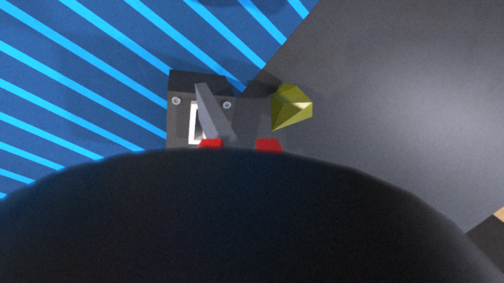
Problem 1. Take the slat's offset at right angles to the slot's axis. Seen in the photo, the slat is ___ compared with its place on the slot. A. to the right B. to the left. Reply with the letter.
A
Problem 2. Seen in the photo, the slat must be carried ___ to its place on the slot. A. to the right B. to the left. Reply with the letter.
B
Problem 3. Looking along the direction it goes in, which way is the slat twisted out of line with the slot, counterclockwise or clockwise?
It's twisted 10° counterclockwise out of line.
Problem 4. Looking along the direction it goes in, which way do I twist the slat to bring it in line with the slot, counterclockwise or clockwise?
Twist it 10° clockwise.
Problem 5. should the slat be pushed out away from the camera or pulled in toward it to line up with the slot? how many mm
pushed out away from the camera, 19.8 mm
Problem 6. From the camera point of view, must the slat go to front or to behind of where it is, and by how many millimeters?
To behind, 19.8 mm
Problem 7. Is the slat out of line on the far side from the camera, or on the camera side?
On the camera side, 19.8 mm.
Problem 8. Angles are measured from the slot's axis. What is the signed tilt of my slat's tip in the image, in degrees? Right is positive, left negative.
-6°
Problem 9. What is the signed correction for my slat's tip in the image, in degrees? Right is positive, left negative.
6°
